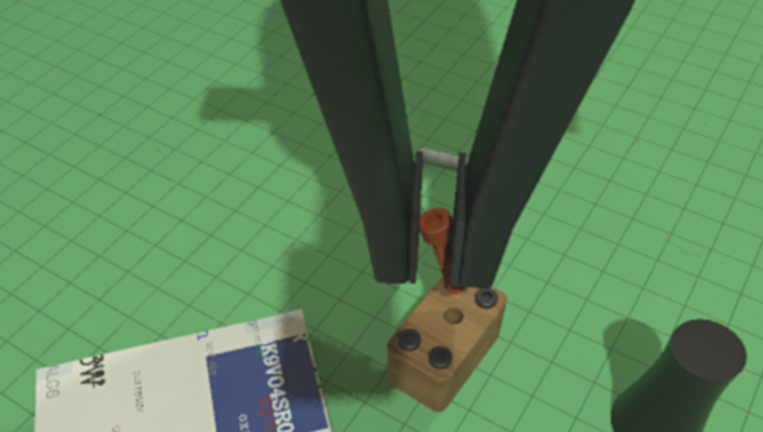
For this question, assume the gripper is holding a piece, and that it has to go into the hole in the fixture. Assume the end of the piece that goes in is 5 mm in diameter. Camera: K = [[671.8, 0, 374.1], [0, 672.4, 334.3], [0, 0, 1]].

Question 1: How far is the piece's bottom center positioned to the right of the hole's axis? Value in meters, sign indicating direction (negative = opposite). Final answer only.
-0.0001
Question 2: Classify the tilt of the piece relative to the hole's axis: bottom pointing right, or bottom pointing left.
right
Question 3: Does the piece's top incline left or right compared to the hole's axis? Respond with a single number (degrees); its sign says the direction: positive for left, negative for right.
14.5
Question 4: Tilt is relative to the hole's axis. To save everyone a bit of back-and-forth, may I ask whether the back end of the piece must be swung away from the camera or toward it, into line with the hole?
Away
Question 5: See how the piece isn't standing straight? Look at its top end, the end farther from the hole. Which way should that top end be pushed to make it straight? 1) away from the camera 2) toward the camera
1
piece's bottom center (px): (456, 287)
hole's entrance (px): (453, 315)
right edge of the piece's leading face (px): (465, 286)
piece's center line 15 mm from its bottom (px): (444, 251)
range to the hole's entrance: 18.7 cm
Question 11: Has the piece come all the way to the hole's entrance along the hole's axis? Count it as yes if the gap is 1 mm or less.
no
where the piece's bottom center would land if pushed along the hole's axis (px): (453, 316)
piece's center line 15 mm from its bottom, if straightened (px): (460, 249)
